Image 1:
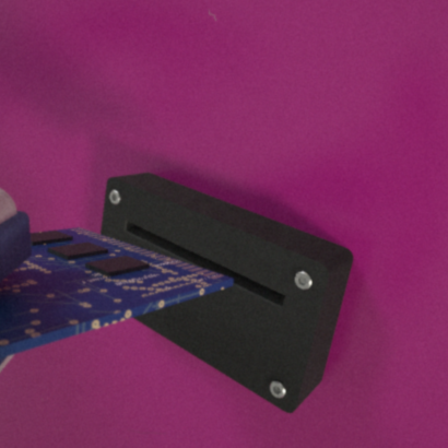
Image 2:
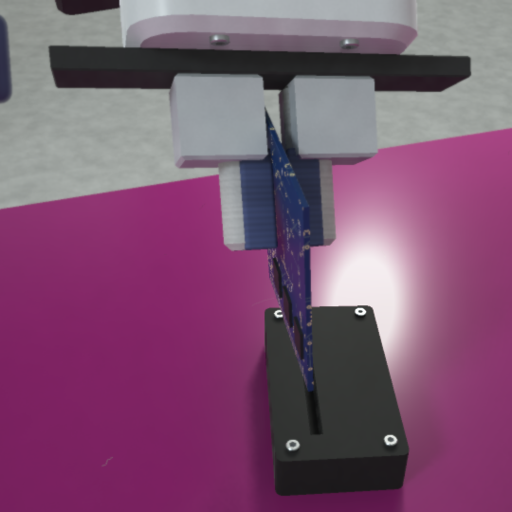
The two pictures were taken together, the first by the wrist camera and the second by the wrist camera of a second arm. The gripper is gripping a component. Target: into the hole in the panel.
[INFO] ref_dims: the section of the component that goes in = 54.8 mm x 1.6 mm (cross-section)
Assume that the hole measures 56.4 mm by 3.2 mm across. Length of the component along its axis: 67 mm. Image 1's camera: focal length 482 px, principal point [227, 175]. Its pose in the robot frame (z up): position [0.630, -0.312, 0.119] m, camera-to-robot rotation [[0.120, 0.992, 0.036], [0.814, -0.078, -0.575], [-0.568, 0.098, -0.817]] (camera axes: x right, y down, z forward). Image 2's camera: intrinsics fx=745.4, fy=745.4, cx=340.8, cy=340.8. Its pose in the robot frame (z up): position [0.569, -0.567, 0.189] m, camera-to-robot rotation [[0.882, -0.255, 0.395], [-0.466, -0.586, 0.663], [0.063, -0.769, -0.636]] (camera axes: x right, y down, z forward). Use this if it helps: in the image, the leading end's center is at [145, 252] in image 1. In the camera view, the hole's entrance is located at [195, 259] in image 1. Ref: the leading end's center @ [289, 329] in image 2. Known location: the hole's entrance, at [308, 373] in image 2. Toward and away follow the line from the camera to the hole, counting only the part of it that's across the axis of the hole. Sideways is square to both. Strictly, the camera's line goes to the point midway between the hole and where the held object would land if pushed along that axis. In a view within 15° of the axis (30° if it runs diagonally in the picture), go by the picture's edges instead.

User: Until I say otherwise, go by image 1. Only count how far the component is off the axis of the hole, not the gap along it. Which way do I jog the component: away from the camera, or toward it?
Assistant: away

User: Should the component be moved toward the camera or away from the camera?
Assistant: away from the camera

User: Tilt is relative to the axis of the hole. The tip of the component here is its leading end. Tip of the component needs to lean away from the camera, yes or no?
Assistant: Yes

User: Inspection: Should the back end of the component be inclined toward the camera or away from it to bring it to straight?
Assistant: The back end should be inclined 2° toward the camera.

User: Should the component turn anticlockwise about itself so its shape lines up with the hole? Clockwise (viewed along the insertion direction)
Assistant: no

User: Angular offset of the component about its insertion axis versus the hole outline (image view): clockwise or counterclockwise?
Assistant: counterclockwise
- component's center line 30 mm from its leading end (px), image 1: [28, 273]
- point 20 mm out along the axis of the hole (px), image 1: [145, 279]
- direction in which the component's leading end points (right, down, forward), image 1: [0.63, -0.01, 0.78]
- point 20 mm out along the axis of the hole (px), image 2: [310, 328]
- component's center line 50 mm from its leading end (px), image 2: [283, 200]
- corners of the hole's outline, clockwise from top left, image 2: [297, 322], [306, 322], [321, 433], [311, 433]
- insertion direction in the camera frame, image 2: [-0.06, 0.77, 0.64]
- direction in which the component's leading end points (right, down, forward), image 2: [-0.01, 0.71, 0.71]
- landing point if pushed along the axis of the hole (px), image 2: [288, 376]
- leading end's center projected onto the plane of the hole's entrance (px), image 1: [197, 235]

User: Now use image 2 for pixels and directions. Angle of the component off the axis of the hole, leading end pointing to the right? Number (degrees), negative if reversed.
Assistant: 3

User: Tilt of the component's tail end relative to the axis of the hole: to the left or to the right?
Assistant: left
